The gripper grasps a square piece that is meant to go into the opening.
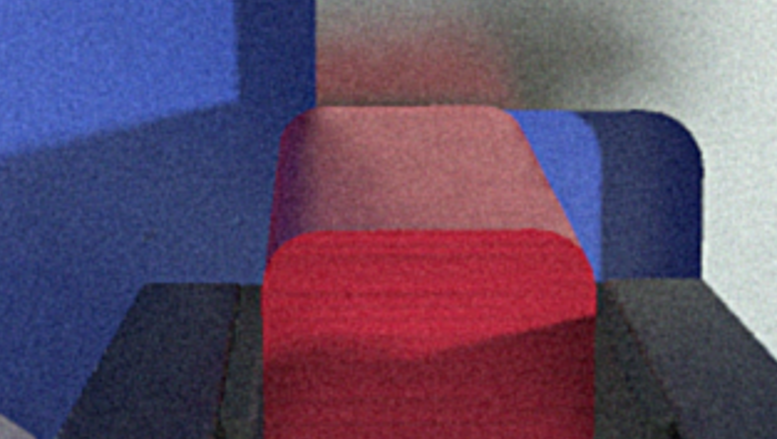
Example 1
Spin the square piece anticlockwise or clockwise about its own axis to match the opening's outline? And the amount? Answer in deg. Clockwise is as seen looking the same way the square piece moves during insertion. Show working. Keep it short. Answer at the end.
Across its tip, its midline runs from [279, 228] to [526, 226]
Matched to the opening, that would run from [279, 228] to [526, 226]
So it's rolled about 0°
Answer: 0 deg
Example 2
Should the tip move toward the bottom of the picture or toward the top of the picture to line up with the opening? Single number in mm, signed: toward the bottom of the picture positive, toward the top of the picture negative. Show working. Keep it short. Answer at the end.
Tip at [403, 227], opening at [563, 247]
Gap along the axis ≈ 2.0 mm
Pushed straight in, it lands at [402, 222]
Its miss has a component of 23.8 px toward the top of the picture
Scale that way ≈ 11.38 px/mm
Offset = 23.8 / 11.38 = 2.1 mm
Answer: 2.1
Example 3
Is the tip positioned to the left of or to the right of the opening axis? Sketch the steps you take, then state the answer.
Tip at [403, 227], opening at [563, 247]
Gap along the axis ≈ 2.0 mm
Pushed straight in, it lands at [402, 222]
Its miss has a component of 161.3 px to the left
Scale that way ≈ 11.69 px/mm
Offset = 161.3 / 11.69 = 13.8 mm
Answer: Left
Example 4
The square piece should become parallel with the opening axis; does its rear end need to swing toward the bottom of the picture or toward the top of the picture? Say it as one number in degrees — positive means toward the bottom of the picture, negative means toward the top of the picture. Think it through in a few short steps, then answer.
Tip at [403, 227]
30 mm back along its center line: [418, 323]
If it were straight, that would be at [417, 322]
The difference has a component of 1.1 px toward the bottom of the picture
At about 13.68 px/mm, that's 1.1 / 13.68 = 0.1 mm
Its rear end leans asin(0.1 / 30) = 0° that way
Answer: 0
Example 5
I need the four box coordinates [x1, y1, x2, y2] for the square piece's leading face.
[277, 105, 527, 347]
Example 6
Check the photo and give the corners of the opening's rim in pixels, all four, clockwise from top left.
[423, 111], [705, 108], [700, 380], [424, 382]
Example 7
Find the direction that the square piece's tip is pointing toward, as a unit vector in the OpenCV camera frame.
[0.02, -0.17, 0.99]
